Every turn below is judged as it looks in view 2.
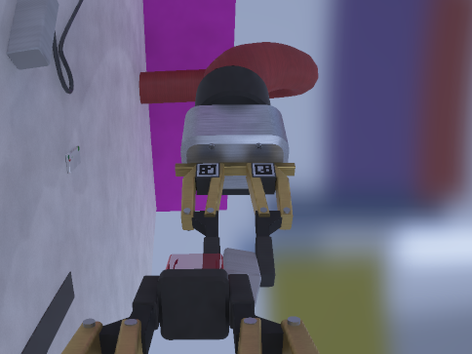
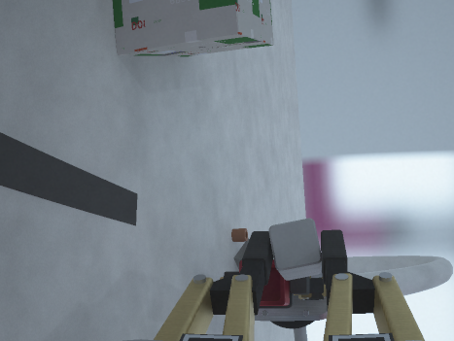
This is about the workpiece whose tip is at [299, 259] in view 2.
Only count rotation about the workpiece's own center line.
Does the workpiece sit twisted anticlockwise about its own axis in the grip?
Yes
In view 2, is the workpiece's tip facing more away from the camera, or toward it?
Away
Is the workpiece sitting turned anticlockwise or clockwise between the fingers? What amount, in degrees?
Anticlockwise, 10°
